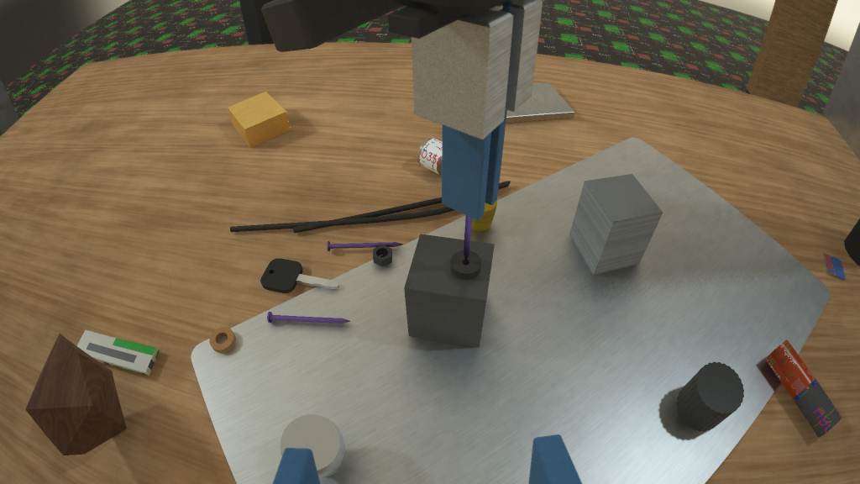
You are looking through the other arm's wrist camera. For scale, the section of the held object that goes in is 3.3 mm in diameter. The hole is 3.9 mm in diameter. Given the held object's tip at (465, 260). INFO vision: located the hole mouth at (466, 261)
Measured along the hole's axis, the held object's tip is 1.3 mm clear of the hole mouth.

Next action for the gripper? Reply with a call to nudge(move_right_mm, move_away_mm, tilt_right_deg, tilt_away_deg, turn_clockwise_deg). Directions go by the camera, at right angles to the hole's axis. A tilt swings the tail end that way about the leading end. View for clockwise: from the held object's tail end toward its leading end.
nudge(0.1, 0.0, 0, 0, 0)
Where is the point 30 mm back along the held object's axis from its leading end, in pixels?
(468, 219)
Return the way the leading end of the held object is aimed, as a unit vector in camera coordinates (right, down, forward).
[0.01, 0.68, 0.73]
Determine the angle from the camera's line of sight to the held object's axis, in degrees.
41°
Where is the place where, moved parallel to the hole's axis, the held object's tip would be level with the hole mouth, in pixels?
(465, 261)
